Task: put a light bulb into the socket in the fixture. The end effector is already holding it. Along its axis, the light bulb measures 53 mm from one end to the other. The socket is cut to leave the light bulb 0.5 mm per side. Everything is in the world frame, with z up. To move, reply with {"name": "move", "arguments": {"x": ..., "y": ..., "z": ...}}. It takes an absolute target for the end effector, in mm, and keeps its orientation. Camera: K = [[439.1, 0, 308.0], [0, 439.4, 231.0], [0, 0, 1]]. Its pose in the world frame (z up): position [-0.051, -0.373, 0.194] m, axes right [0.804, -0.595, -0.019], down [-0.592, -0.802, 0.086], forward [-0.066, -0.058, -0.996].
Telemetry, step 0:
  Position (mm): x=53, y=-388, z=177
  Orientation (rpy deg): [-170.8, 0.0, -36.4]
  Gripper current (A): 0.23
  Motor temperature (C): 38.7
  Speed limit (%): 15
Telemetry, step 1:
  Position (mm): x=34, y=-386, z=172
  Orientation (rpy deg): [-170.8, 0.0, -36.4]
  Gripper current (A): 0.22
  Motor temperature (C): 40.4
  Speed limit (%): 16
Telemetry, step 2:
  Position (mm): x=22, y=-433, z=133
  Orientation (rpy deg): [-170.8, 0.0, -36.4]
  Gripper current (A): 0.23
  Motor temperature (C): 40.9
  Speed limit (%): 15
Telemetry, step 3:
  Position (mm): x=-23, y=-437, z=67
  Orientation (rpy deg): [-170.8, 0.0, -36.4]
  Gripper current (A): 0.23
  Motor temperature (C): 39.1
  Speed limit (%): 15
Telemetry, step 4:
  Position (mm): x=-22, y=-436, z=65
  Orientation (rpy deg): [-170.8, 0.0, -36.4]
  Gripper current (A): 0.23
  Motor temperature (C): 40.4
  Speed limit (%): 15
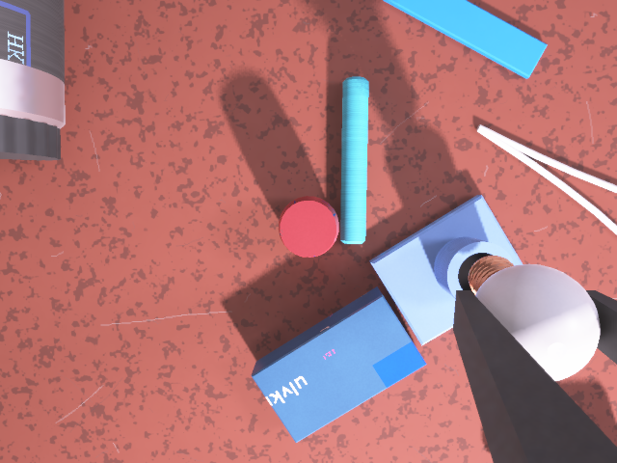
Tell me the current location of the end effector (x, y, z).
x=-22, y=-436, z=65
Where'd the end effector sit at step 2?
x=22, y=-433, z=133
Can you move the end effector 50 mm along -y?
{"name": "move", "arguments": {"x": -22, "y": -486, "z": 65}}
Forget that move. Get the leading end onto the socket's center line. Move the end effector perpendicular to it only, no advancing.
{"name": "move", "arguments": {"x": -23, "y": -437, "z": 65}}
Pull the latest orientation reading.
[-170.8, 0.0, -36.4]
